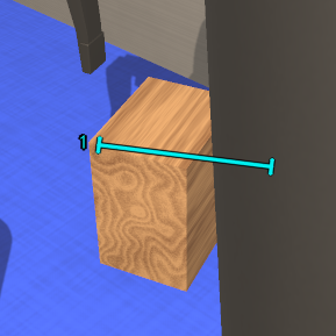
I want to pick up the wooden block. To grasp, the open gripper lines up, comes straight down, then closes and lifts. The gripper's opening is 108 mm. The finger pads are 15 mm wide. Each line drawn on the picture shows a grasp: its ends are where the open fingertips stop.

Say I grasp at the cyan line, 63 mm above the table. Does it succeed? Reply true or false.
true
